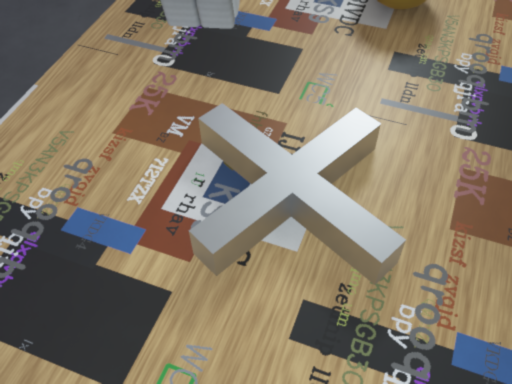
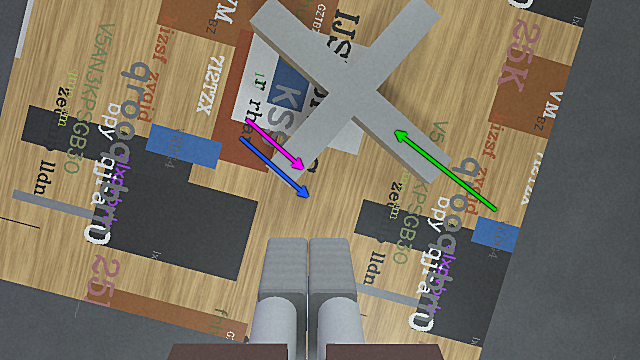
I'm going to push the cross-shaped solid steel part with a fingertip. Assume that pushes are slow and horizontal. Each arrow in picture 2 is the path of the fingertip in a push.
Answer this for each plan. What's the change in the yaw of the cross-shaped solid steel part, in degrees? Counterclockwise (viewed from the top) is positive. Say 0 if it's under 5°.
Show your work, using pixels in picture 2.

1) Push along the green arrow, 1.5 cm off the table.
Center of mass: (350, 94)
Path: (495, 209) to (396, 132)
Looking along the push, its line passes 0.1 cm left of the center of mass.
That leaves almost no lever to turn it.
Answer: 0
